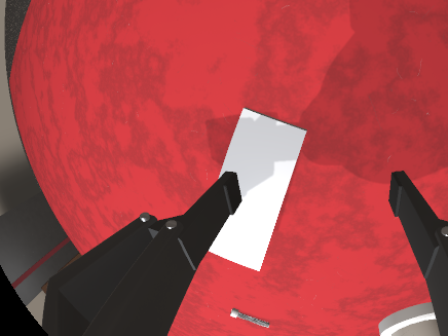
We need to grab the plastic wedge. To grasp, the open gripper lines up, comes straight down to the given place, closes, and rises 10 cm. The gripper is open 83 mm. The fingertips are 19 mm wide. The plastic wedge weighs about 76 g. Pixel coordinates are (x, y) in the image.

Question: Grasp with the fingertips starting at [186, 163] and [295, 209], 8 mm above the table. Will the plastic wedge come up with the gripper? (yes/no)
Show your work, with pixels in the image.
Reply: Way in: clear.
The fingers overlap it by 24 mm from their tips.
Width at the pads: 40 mm
Once gripped, the pads press on it head-on.
Weight: about 76 g
Center of mass: [248, 202], 3 mm horizontally from the middle of where it's gripped
The pads can hold that.
Answer: yes
